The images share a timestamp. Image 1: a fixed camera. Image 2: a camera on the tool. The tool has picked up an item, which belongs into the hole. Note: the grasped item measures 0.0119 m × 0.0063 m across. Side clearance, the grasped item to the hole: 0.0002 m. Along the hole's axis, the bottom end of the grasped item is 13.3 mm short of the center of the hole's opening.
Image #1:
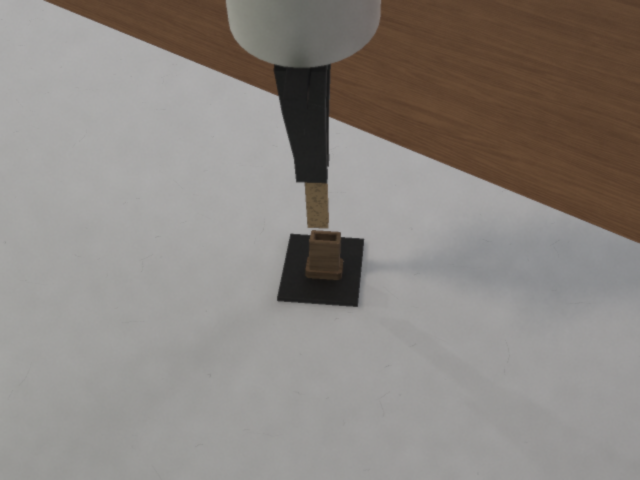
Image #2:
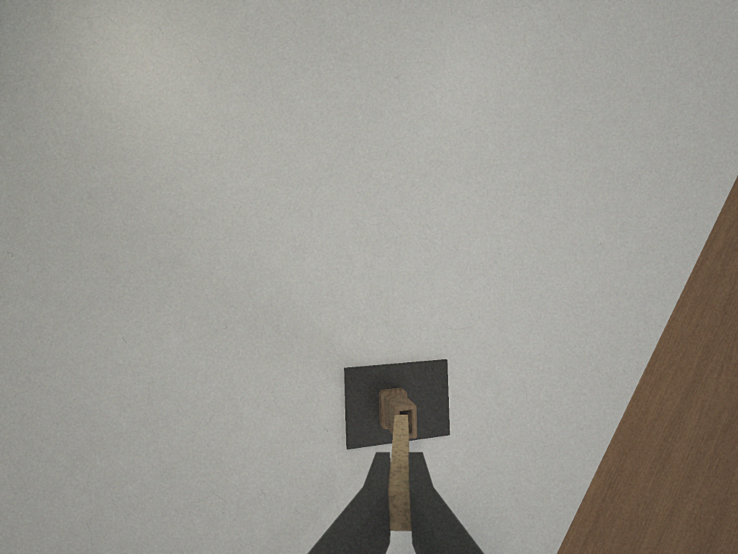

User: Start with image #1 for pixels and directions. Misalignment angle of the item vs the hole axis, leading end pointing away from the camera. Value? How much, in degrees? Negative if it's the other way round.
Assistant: 19
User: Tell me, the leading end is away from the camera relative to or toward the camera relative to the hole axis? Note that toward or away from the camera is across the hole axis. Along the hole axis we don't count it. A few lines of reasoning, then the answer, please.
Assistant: Image #1: leading end at (318, 223), hole at (325, 236)
Image #2: leading end at (401, 427), hole at (406, 422)
Let g be the gap along the axis, d the offset away from image #1's camera, and s the offset to the right in image #1
s ≈ -4.2 mm
In image #1 it looks 7.1 mm out along the axis: 0.82 g + 0.57 d = 7.1
In image #2 it looks -3.0 mm across the axis (right is positive): 0.82 d - 0.57 s = -3.0
Solving: g = 13.2 mm, d = -6.6 mm
Answer: toward
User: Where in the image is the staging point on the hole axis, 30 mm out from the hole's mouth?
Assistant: (326, 193)
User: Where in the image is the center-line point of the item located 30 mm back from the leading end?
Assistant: (316, 190)
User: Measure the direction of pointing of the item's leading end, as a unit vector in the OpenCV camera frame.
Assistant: [0.03, 0.58, 0.81]
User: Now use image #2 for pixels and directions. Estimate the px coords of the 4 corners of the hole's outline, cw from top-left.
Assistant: (399, 411), (412, 410), (412, 433), (400, 435)
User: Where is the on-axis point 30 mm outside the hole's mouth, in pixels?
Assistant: (429, 448)
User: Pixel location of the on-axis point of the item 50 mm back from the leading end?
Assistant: (400, 484)
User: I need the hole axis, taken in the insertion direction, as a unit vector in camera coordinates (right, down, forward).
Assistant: [-0.23, 0.02, 0.97]
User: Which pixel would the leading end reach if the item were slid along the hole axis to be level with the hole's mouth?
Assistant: (393, 417)
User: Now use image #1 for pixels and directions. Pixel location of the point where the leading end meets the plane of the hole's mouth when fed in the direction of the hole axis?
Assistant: (317, 242)
